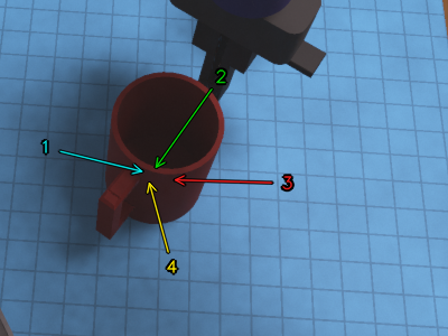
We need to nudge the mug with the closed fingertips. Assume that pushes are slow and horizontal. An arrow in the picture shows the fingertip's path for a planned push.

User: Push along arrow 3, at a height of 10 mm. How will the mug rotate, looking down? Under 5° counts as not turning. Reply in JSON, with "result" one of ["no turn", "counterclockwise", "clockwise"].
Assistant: {"result": "no turn"}
